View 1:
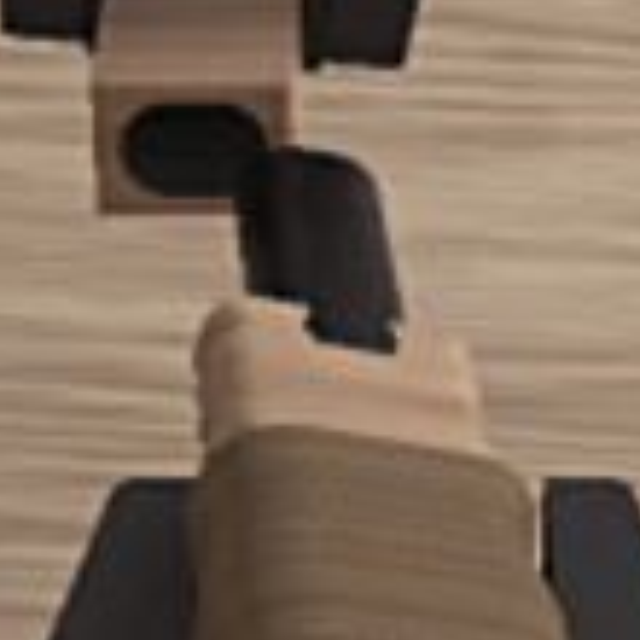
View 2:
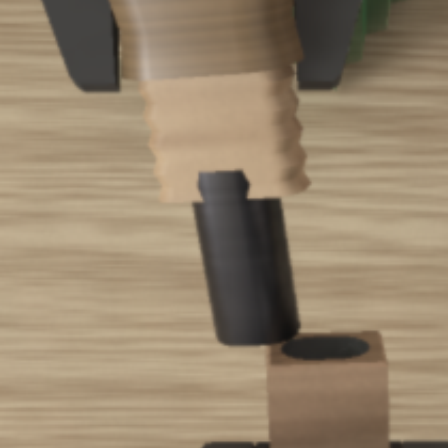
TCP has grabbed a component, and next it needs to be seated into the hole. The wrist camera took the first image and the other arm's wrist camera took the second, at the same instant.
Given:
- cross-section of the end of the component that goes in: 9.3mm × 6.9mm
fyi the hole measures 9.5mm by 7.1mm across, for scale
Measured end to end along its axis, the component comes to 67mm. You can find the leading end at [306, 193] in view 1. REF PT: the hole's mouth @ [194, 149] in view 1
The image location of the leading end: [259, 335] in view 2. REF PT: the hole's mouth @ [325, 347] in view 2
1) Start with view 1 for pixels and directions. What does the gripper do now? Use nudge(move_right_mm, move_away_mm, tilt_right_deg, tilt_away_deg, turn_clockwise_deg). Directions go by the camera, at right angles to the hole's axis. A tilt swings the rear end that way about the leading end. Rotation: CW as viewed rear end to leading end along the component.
nudge(-7.2, -2.3, -6, 0, -17)

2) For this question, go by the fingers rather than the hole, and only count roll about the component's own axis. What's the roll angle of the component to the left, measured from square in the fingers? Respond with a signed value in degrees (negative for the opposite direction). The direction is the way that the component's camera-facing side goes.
-17
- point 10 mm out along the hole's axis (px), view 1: [183, 246]
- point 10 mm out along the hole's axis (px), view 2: [322, 258]
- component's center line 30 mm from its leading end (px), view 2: [212, 54]
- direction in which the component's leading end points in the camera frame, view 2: [0.10, 0.92, 0.39]
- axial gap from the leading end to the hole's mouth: 0.6 mm
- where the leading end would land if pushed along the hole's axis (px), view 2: [259, 340]
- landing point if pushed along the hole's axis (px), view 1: [306, 187]

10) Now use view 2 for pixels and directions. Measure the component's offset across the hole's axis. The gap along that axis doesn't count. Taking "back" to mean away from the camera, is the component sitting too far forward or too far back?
too far back

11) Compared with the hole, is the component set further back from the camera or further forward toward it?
Further back
